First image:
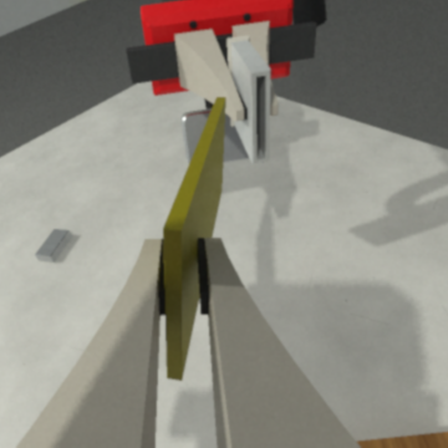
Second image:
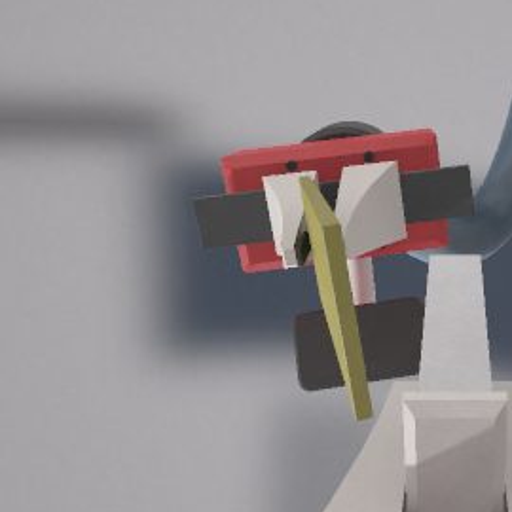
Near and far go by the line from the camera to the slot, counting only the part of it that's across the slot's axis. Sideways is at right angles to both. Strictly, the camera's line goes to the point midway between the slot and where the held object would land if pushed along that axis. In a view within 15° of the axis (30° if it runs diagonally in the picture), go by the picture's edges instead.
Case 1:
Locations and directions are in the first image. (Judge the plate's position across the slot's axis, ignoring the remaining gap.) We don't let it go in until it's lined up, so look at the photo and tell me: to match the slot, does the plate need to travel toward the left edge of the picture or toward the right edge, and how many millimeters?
Toward the right edge, 21.4 mm

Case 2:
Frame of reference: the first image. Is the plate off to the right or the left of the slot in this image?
The left

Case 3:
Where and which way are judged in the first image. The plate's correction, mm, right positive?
21.4 mm

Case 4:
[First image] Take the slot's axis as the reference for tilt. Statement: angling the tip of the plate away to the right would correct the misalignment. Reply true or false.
false

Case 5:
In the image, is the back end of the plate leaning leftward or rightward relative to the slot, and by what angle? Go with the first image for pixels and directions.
Leftward, 12°

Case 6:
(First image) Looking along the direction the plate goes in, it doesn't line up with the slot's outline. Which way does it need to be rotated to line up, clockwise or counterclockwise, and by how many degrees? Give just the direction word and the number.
counterclockwise 6

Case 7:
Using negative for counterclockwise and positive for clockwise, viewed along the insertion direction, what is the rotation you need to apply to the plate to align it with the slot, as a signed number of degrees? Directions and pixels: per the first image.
-6°

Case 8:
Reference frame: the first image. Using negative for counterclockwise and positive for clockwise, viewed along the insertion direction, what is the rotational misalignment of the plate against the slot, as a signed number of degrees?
+6°

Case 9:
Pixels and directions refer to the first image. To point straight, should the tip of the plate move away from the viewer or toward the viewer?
toward
